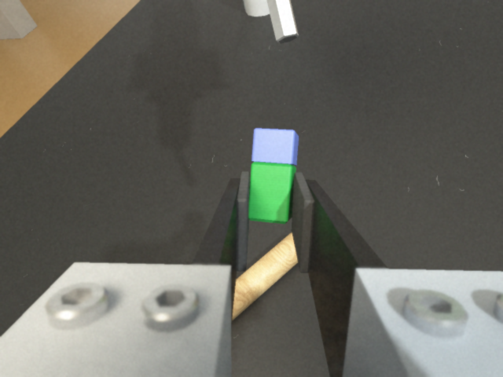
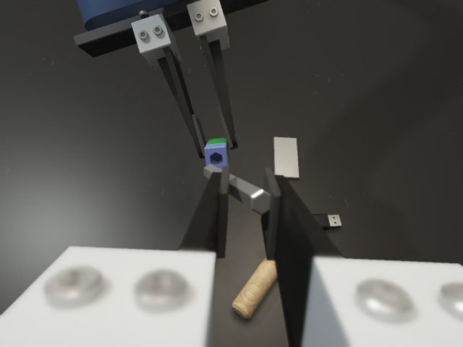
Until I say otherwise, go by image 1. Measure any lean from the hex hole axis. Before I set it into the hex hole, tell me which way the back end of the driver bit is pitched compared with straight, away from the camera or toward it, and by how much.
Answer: Toward the camera by 4.6°
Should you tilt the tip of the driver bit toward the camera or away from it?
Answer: toward
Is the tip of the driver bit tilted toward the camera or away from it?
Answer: away
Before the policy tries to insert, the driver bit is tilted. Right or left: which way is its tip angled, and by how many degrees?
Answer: Right, 18.3 degrees
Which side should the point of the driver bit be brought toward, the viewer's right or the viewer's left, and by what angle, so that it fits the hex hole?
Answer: The viewer's left, 18.3°
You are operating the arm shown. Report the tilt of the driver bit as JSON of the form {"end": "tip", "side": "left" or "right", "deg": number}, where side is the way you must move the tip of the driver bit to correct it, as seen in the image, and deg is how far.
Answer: {"end": "tip", "side": "left", "deg": 18.3}
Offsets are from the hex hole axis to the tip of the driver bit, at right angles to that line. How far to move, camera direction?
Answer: 0.9 mm away from the camera.
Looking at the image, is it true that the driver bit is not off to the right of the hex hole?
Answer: No
